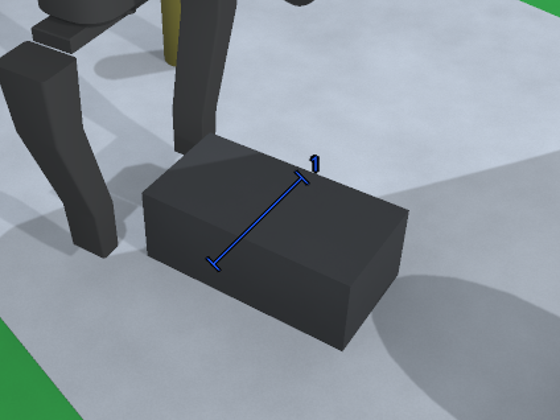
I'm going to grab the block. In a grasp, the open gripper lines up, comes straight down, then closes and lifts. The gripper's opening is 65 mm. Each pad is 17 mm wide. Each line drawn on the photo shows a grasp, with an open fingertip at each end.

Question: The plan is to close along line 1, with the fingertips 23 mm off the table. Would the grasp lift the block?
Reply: Yes
